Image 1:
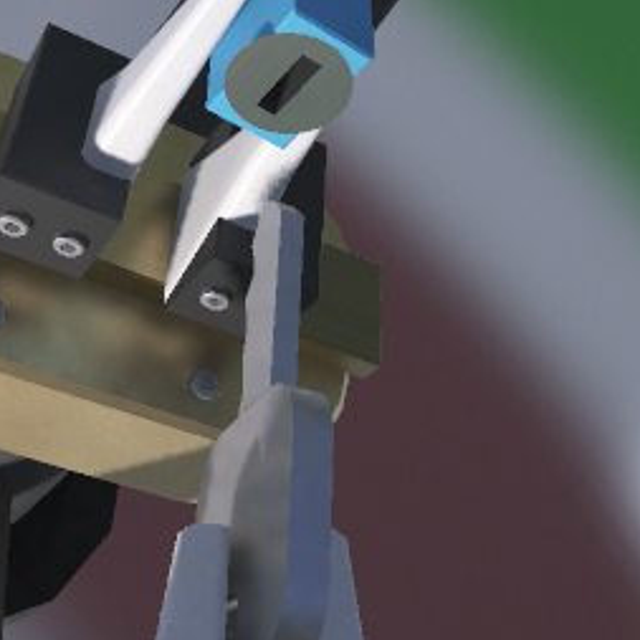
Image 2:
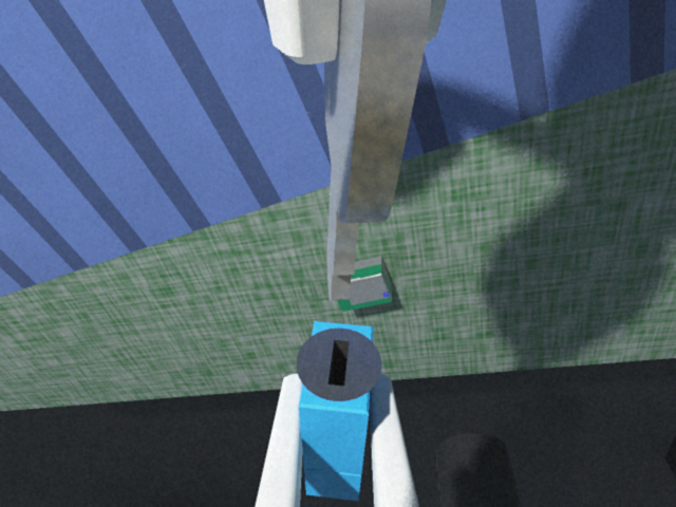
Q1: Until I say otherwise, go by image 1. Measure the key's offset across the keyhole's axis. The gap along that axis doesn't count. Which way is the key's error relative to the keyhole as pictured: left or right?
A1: Left
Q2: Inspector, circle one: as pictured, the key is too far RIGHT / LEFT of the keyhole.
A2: Left
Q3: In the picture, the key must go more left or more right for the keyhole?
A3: More right
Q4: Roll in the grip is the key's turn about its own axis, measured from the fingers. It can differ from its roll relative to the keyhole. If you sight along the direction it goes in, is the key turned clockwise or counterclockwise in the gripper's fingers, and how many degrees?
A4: Clockwise, 22 degrees
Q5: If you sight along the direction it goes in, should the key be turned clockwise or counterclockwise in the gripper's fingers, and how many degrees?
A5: Counterclockwise, 22 degrees
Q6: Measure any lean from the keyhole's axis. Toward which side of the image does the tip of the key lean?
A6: Right
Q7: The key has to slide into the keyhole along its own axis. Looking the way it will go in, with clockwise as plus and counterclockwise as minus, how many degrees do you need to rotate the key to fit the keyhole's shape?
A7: +12°
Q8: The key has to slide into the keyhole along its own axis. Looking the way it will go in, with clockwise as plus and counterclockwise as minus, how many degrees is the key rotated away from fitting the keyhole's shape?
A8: -12°
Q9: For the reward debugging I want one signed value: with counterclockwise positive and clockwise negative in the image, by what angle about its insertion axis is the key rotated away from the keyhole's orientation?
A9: 12°
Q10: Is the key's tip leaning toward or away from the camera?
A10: It's leaning toward the camera.
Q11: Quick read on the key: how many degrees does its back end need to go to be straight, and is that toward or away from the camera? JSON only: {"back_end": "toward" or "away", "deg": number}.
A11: {"back_end": "toward", "deg": 9}
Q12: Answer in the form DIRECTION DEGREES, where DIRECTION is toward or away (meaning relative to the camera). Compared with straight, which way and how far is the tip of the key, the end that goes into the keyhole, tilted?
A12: toward 9
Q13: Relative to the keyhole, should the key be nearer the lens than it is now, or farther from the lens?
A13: Nearer
